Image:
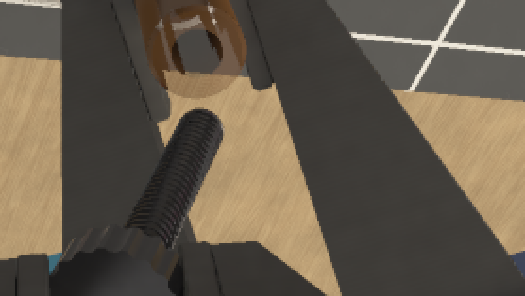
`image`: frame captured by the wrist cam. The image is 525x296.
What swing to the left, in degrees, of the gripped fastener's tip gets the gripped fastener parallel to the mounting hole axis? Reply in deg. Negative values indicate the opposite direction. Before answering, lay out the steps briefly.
Tip at (201, 128)
20 mm back along its center line: (144, 245)
If it were straight, that would be at (231, 230)
The difference has a component of 88.0 px to the left
At about 13.92 px/mm, that's 88.0 / 13.92 = 6.3 mm
Its back end leans asin(6.3 / 20) = 18° that way, so its tip points to the right
So: 18

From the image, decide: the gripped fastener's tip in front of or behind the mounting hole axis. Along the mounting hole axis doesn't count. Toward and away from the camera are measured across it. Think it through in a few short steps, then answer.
Tip at (201, 128), mounting hole at (197, 53)
Gap along the axis ≈ 3.8 mm
Pushed straight in, it lands at (197, 112)
Its miss has a component of 56.7 px away from the viewer
Scale that way ≈ 10.91 px/mm
Offset = 56.7 / 10.91 = 5.2 mm
So: behind

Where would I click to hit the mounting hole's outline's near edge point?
(190, 30)

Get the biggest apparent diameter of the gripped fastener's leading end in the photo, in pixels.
46 px

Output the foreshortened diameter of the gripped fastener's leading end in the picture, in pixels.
40 px

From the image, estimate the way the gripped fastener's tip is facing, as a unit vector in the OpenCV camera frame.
[0.26, -0.36, 0.89]
